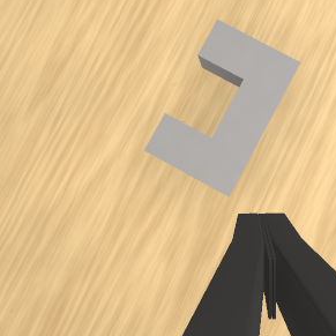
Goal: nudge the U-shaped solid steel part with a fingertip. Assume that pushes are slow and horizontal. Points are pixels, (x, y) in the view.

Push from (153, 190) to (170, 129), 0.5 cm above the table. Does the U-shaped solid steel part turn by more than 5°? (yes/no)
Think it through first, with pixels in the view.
In the view, it goes mostly up.
The center of mass is at (229, 112).
The push's line passes left of the center of mass.
Pushing up, left of the center of mass, turns it clockwise.
Answer: yes
